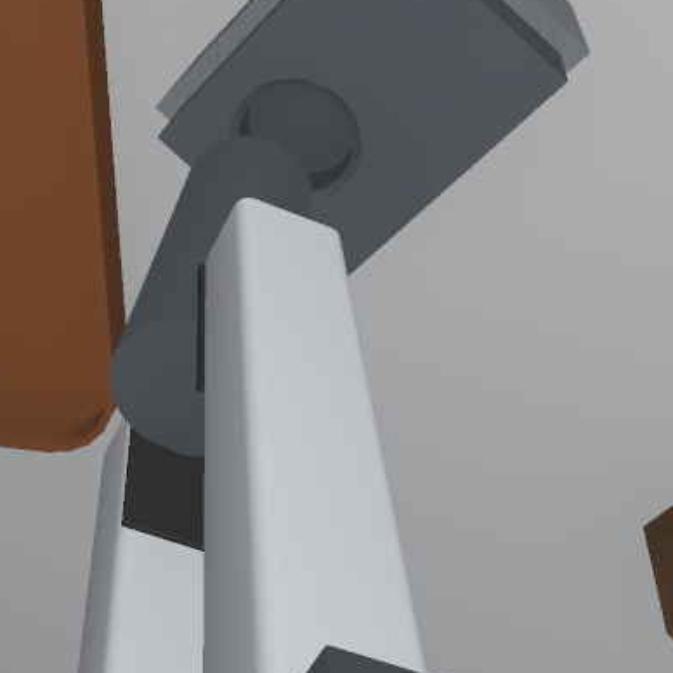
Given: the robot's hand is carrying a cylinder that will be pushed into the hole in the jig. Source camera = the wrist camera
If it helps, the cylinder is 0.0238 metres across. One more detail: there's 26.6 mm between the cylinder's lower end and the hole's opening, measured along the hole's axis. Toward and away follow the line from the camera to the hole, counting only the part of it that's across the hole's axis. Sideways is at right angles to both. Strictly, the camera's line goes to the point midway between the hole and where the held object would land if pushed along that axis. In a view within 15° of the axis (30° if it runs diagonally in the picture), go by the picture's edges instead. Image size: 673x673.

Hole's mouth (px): (294, 142)
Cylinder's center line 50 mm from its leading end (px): (200, 359)
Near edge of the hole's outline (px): (316, 92)
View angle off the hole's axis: 22.9 degrees
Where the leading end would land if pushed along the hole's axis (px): (273, 142)
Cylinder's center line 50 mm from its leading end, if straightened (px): (183, 331)
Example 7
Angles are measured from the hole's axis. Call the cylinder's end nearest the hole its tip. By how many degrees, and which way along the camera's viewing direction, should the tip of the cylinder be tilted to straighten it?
3.8° away from the camera
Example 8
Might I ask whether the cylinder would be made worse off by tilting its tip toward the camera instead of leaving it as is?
Yes
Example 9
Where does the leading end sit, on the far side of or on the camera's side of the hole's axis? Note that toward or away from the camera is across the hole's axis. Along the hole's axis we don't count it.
Far side
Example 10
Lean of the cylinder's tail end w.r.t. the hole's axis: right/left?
Right
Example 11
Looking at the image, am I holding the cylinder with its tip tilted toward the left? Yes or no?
Yes
